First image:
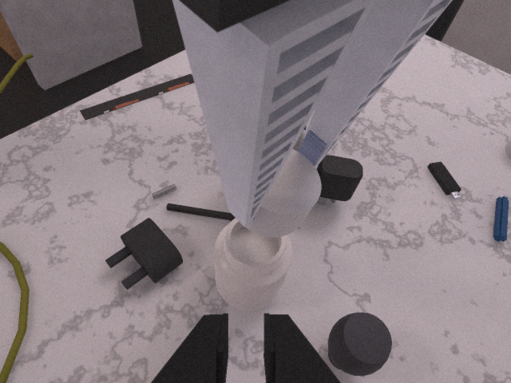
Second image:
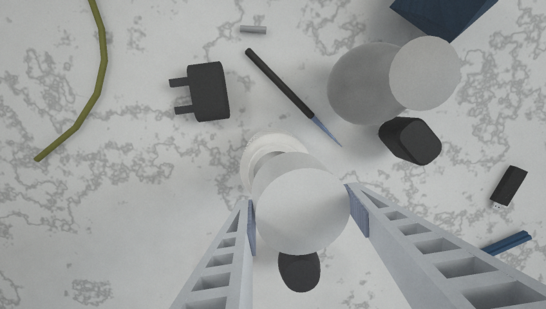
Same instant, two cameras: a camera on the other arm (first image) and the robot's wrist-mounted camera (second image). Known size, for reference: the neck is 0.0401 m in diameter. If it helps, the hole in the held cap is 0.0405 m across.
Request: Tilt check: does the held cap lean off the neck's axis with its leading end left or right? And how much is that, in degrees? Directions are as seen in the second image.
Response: Left, 4 degrees

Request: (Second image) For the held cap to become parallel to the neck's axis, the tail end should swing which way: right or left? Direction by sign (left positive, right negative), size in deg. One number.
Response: 4

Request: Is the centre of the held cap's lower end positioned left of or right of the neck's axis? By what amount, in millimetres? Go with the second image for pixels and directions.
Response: Right, 5.7 mm

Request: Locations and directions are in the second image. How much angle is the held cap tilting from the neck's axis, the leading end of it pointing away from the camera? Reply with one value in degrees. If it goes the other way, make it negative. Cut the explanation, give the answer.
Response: -8

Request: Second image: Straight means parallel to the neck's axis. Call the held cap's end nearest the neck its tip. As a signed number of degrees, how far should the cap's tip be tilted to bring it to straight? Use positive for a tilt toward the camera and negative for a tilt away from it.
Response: -8°
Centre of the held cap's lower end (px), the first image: [268, 202]
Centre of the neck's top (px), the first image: [256, 237]
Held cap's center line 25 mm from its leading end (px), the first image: [281, 177]
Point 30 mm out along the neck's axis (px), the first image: [260, 213]
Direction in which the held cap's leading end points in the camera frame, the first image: [-0.23, 0.54, 0.81]
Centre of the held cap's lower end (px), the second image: [291, 190]
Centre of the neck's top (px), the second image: [277, 175]
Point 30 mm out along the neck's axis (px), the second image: [280, 189]
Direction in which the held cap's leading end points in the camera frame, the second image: [-0.13, -0.30, 0.94]
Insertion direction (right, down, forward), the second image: [-0.02, -0.20, 0.98]
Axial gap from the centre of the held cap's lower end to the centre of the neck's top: 34.4 mm
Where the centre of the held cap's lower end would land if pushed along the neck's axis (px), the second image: [286, 173]
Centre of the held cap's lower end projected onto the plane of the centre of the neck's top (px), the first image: [262, 232]
